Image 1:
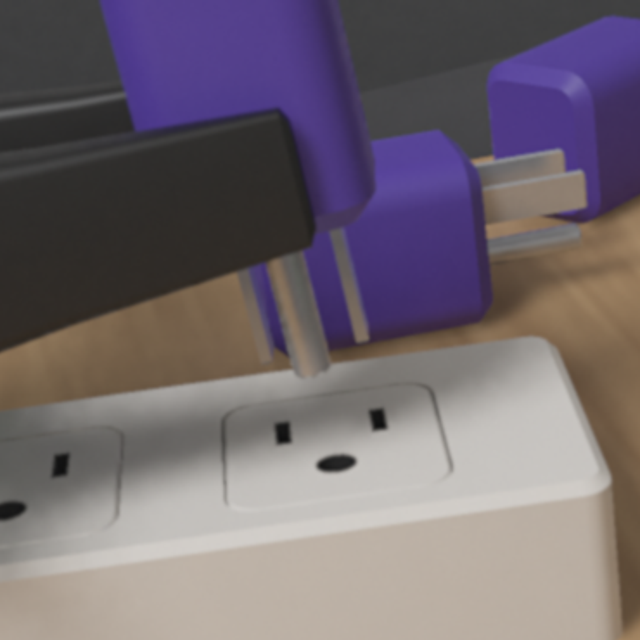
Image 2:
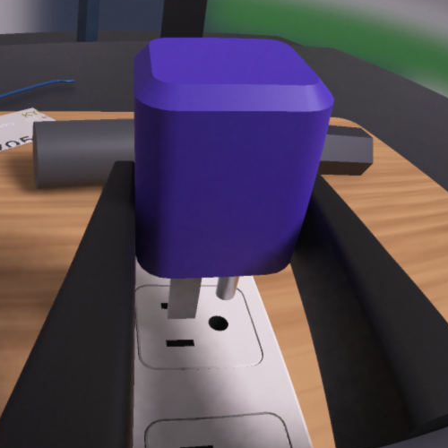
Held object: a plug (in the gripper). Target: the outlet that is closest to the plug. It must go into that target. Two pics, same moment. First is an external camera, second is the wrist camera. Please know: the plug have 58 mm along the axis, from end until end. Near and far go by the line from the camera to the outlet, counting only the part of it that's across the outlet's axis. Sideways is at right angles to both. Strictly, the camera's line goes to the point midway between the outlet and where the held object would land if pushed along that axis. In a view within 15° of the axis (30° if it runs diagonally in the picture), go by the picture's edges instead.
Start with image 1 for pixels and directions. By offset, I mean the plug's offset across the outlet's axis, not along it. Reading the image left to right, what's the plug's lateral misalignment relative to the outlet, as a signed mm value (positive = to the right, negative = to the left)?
-0.8 mm
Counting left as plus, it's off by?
0.8 mm
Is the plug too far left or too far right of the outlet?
left
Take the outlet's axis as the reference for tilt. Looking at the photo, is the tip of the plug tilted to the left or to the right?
To the right.
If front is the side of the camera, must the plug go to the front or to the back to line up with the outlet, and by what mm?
To the front, 1.5 mm.
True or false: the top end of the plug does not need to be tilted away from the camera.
True
